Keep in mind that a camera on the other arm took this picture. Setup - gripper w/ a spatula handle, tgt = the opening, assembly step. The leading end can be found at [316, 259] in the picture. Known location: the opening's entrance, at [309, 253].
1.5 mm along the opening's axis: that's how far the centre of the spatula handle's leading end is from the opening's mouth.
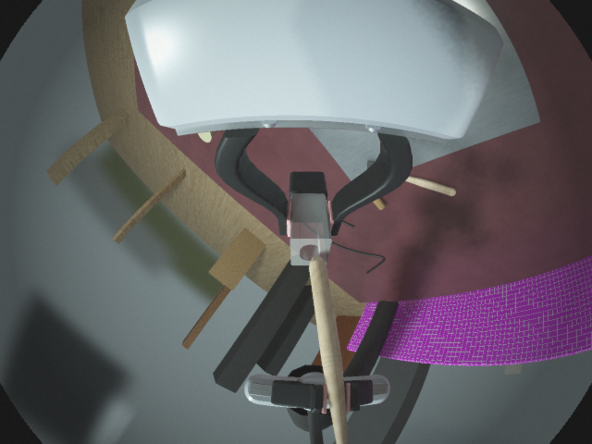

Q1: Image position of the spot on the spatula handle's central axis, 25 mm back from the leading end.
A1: [322, 300]
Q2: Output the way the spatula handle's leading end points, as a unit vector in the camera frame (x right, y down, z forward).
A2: [-0.09, -0.78, 0.62]
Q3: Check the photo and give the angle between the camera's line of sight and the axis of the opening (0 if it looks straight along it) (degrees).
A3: 56
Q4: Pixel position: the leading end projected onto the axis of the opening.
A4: [309, 255]
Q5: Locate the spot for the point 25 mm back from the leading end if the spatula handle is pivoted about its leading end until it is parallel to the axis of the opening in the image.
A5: [318, 300]
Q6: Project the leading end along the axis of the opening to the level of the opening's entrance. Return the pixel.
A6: [316, 257]
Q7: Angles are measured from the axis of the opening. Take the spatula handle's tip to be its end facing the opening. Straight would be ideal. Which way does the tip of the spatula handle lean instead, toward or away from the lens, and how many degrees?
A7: Toward the lens, 4°
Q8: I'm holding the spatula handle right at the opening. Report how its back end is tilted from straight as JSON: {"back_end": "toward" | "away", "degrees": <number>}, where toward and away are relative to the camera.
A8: {"back_end": "away", "degrees": 4}
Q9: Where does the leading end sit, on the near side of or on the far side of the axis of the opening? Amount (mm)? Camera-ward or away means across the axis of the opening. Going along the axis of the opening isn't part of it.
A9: 5 mm to the far side
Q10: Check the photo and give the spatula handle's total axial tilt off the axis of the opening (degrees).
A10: 7
